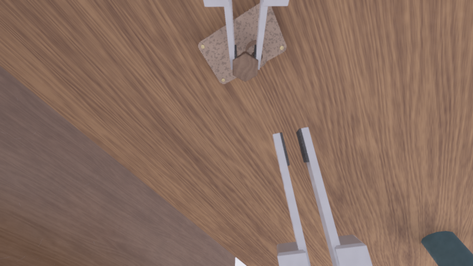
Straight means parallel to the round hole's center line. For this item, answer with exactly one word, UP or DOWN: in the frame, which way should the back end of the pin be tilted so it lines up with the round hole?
UP

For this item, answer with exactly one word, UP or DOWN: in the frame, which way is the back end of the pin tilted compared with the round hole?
DOWN

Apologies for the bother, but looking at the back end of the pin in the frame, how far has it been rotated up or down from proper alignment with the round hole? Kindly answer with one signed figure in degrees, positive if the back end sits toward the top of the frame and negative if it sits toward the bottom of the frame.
-5°

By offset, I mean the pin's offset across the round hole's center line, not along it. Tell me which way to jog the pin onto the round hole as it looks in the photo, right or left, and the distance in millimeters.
Right, 10.7 millimeters
